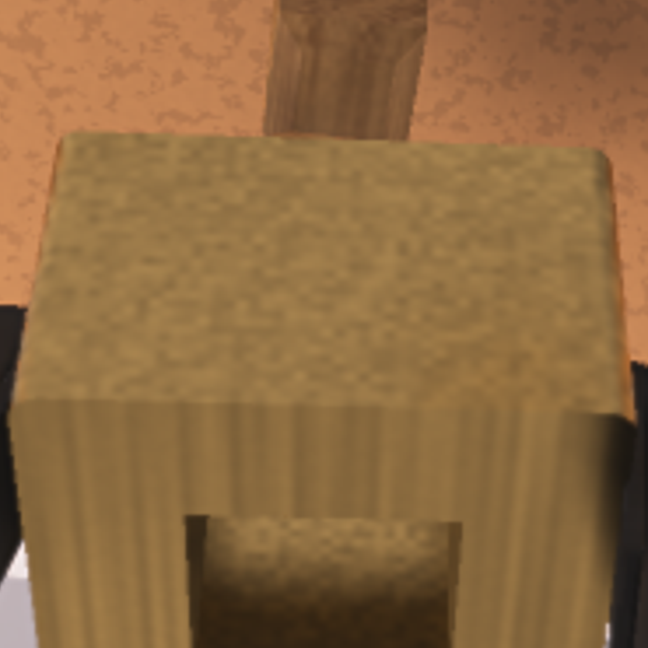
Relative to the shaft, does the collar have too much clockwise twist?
No.
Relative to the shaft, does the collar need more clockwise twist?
Yes.
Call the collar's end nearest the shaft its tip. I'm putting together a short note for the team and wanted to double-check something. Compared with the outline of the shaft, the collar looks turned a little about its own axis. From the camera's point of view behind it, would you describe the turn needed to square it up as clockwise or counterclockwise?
Clockwise
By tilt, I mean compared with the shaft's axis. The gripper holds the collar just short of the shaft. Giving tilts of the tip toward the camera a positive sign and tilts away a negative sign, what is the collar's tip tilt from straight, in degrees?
+5°
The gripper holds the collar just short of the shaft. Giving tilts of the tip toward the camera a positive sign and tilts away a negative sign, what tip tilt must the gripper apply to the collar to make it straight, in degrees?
-5°
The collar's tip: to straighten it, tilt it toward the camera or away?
Away, by 5°.
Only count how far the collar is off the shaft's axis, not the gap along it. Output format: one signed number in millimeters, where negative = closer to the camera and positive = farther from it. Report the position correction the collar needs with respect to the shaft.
-1.0
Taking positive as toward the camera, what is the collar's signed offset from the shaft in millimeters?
-1.0 mm
